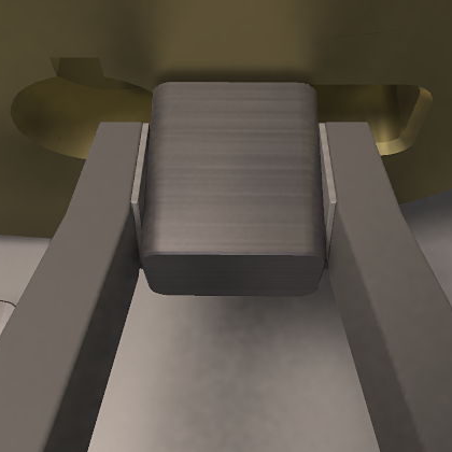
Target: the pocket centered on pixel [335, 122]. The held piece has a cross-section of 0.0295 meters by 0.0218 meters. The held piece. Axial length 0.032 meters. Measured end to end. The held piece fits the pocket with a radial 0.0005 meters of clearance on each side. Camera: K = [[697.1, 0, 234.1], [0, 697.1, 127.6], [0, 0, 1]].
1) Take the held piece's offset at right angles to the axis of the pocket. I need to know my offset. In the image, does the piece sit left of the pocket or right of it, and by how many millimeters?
Left of it, 19.2 mm
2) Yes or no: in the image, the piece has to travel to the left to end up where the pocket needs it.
No
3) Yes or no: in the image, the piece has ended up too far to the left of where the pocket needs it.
Yes
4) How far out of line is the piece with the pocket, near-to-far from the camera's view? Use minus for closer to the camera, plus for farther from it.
-7.1 mm
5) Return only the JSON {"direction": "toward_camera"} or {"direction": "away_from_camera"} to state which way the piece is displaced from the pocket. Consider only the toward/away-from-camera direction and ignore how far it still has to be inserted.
{"direction": "toward_camera"}
